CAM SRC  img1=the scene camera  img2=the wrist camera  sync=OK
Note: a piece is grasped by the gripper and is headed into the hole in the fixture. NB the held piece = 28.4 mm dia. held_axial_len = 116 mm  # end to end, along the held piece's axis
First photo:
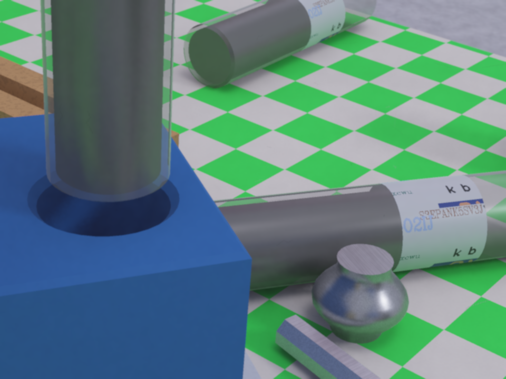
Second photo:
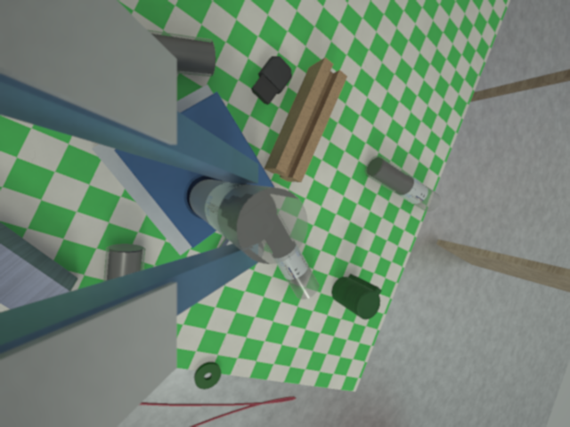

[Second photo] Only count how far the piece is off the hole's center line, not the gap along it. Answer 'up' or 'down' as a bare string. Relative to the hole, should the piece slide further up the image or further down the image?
up
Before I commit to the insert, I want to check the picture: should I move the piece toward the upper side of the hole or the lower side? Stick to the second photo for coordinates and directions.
Move it toward the upper side in the picture.
